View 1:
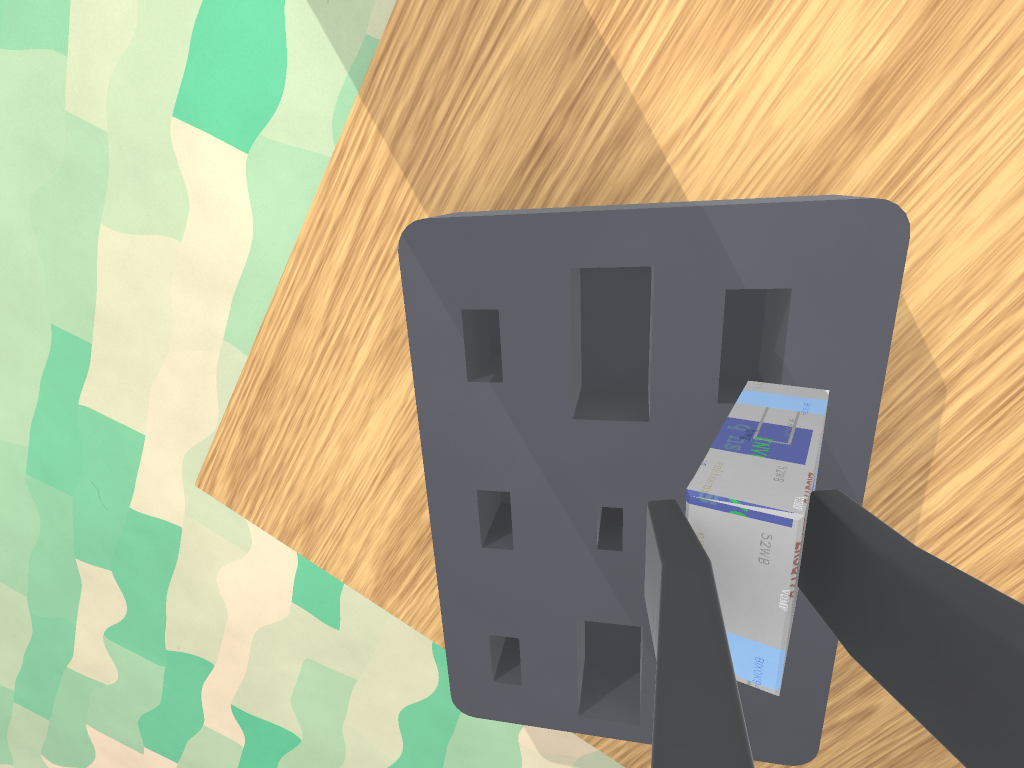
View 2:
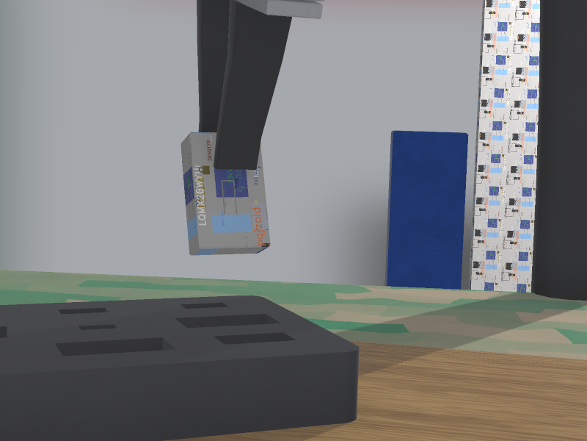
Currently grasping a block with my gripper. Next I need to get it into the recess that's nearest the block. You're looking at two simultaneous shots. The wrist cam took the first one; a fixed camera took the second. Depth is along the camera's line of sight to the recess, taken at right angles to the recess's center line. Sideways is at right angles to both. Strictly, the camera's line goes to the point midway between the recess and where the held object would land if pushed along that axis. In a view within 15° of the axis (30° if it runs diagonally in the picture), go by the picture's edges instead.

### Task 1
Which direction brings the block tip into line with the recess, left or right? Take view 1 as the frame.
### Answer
right
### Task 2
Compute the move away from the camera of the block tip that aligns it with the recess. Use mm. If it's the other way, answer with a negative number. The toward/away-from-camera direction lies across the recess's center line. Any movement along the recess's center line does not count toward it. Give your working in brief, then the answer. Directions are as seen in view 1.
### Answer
View 1: tip at (779, 452), recess at (752, 348)
View 2: tip at (230, 251), recess at (254, 338)
Let g be the gap along the axis, d the offset away from view 1's camera, and s the offset to the right in view 1
s ≈ -7.0 mm
In view 1 it looks 24.4 mm out along the axis: 0.33 g + 0.94 d + 0.05 s = 24.4
In view 2 it looks 40.2 mm out along the axis: 0.98 g - 0.17 d - 0.14 s = 40.2
Solving: g = 42.0 mm, d = 11.6 mm
Answer: -11.6
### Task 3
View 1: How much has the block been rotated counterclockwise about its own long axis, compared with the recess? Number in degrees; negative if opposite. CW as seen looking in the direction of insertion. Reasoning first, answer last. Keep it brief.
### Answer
Across its tip, its midline runs from (745, 446) to (816, 458)
Matched to the recess, that would run from (745, 446) to (816, 458)
So it's rolled about 0°
Answer: 0
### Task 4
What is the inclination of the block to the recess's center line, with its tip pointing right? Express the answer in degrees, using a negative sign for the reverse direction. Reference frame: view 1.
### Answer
16
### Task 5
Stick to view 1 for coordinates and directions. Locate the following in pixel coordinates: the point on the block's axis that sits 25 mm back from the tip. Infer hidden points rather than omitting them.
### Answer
(763, 503)
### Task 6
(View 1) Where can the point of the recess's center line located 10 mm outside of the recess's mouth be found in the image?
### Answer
(759, 358)
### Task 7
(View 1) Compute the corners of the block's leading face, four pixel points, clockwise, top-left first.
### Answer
(751, 382), (825, 391), (807, 520), (740, 504)
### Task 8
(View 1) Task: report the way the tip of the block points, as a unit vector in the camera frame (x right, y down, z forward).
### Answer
[0.51, -0.32, 0.80]
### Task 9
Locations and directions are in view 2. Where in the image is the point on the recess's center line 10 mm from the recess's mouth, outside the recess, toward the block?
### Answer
(255, 317)
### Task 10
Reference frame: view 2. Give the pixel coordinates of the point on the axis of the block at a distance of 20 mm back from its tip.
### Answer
(226, 209)
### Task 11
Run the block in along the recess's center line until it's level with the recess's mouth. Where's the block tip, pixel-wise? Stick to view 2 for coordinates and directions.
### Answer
(227, 339)
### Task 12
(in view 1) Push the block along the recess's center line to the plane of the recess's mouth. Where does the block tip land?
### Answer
(748, 390)
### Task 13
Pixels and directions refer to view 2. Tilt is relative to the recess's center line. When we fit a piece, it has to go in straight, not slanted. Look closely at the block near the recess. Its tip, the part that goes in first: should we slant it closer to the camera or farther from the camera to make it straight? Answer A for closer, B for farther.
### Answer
B
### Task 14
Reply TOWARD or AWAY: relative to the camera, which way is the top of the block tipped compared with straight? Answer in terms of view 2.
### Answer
AWAY
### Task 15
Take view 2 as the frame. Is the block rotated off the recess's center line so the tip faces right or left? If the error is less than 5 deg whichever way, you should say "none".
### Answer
right
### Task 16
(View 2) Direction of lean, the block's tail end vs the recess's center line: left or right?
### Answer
left
